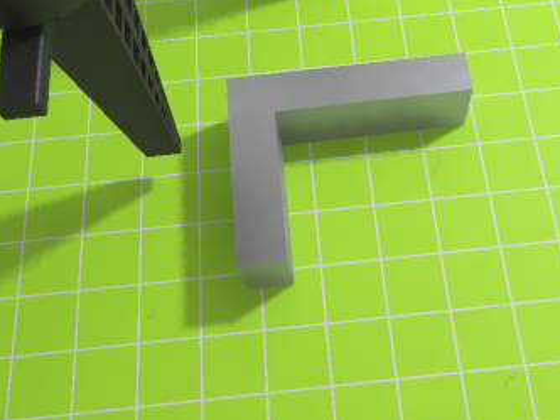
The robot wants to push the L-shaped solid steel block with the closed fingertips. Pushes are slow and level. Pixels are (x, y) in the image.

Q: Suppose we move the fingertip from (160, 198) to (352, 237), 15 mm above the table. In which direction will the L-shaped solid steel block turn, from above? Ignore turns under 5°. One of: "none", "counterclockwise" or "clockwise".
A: counterclockwise
